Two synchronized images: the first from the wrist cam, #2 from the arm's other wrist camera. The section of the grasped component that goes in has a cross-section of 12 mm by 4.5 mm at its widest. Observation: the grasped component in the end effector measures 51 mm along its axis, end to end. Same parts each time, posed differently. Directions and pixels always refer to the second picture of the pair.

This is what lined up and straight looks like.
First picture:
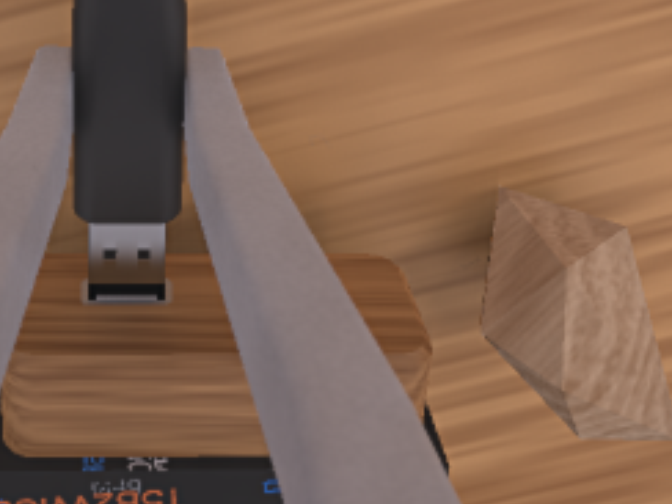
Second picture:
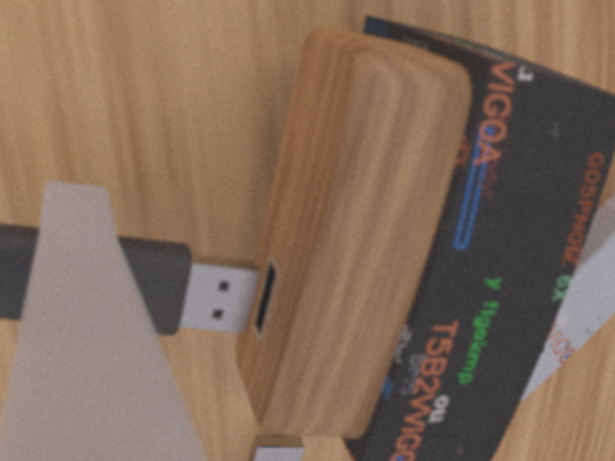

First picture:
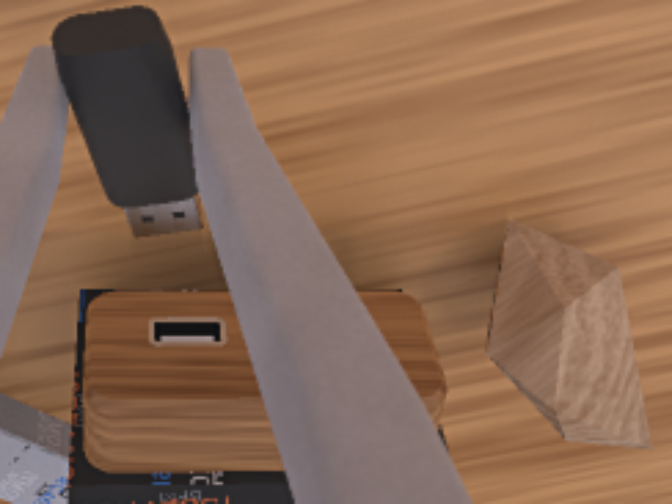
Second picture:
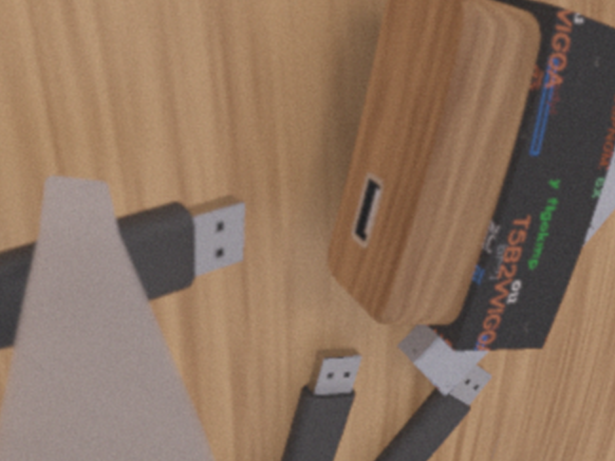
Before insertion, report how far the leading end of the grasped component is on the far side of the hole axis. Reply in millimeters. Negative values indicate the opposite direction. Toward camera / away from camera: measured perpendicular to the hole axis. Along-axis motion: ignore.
-0.9
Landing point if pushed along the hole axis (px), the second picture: [368, 235]
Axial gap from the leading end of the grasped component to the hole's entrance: 29.1 mm

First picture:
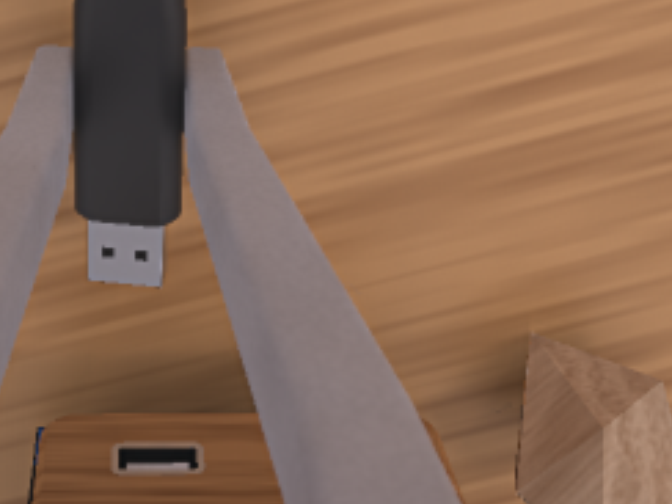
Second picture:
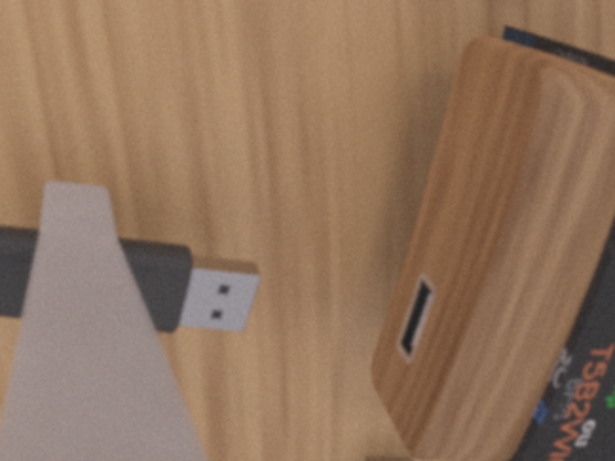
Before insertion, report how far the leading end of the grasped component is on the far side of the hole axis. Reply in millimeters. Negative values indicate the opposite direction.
12.3
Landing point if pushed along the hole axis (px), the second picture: [385, 313]
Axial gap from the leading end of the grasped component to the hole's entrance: 25.8 mm

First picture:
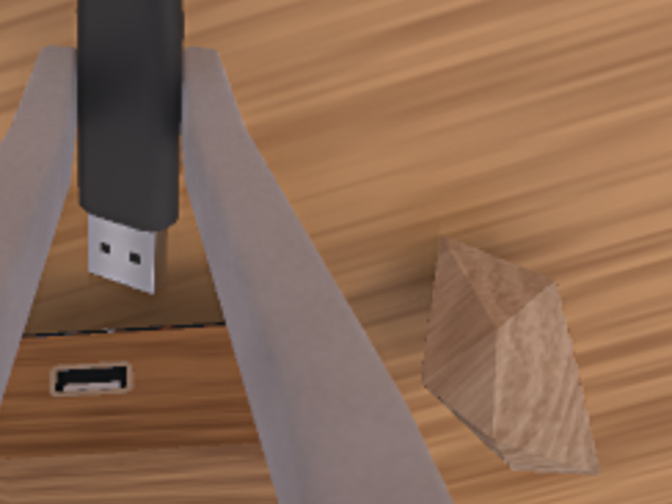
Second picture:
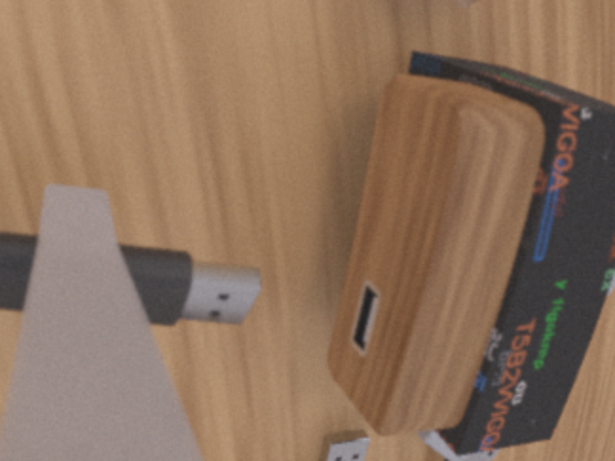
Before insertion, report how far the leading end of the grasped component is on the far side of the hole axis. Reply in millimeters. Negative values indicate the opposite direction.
-7.4
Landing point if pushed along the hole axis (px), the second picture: [384, 293]
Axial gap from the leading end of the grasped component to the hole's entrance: 27.5 mm

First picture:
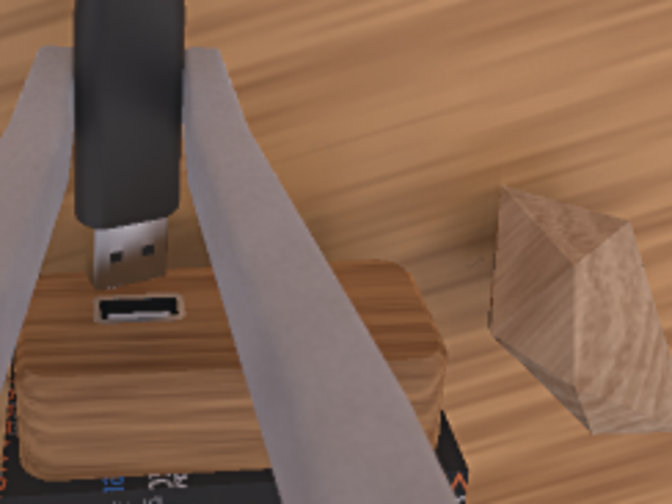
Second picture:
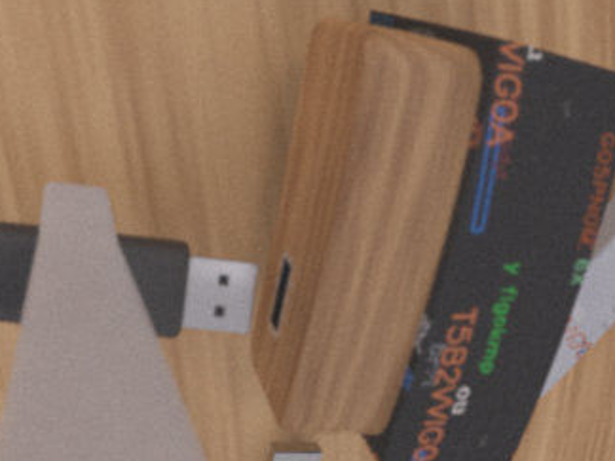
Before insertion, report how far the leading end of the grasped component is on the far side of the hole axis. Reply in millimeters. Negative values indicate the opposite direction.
2.5
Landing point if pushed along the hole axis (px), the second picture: [275, 299]
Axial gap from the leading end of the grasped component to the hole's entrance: 4.6 mm

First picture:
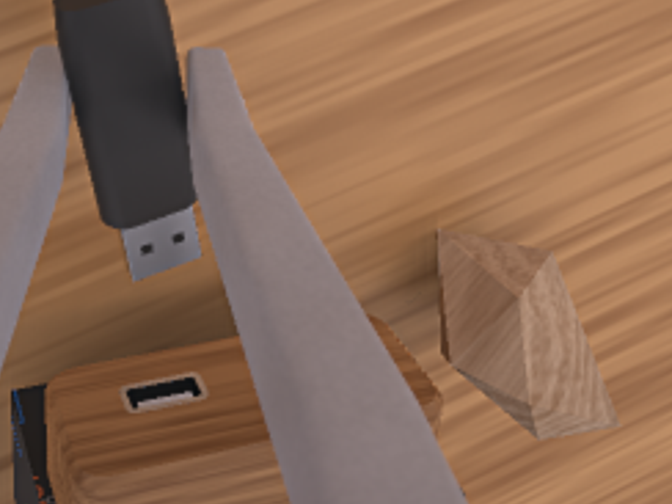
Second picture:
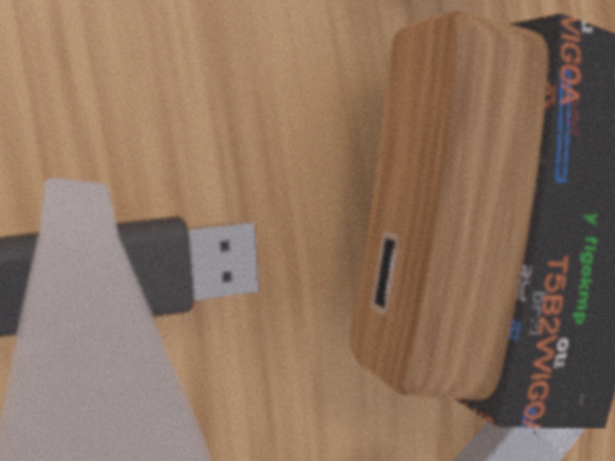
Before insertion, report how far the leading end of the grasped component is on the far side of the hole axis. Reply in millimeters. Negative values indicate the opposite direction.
1.9
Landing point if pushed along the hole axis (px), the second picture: [380, 270]
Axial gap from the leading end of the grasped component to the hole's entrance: 24.9 mm
